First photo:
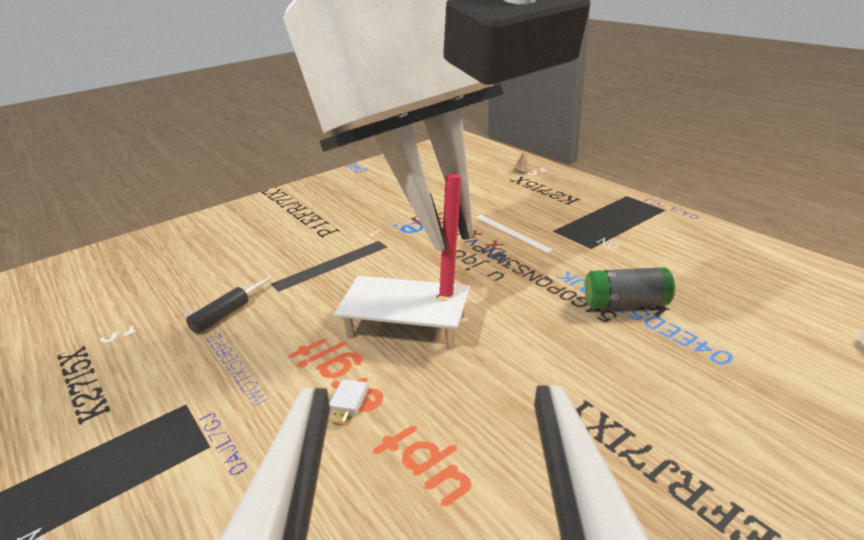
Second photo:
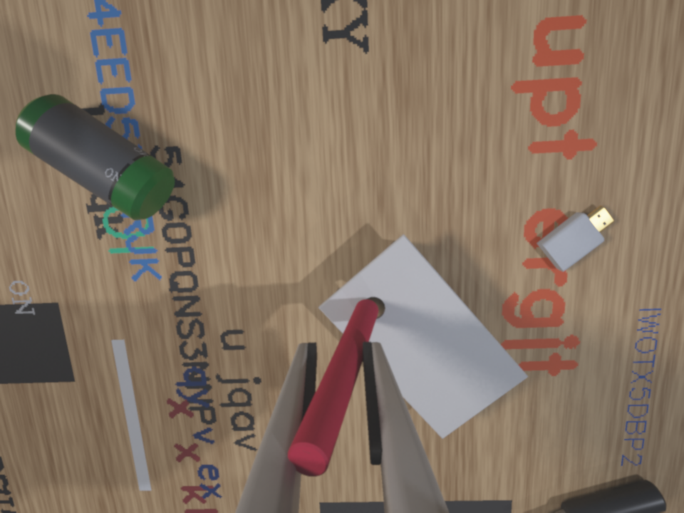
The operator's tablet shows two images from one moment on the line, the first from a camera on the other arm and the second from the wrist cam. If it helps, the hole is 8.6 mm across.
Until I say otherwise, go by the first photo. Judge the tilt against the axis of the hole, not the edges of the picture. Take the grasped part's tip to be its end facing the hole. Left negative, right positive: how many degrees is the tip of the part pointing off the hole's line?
-6°
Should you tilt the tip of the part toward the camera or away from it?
away
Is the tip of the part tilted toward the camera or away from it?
toward
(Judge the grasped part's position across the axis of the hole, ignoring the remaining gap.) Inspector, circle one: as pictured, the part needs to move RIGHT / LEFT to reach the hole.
Left
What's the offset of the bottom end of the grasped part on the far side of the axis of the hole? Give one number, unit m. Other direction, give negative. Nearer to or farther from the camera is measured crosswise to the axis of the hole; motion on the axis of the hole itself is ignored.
0.0013
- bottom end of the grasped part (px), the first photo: (446, 294)
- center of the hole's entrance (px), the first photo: (443, 297)
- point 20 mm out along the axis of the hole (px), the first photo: (441, 267)
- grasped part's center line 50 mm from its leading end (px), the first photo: (451, 209)
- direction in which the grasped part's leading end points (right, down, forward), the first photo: [-0.05, 0.94, 0.35]
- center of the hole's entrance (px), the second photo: (373, 308)
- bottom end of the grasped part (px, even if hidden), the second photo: (367, 309)
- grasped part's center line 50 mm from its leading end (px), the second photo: (331, 399)
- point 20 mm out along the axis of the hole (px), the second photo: (376, 329)
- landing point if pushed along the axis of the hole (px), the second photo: (367, 308)
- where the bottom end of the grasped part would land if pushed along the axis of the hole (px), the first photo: (446, 295)
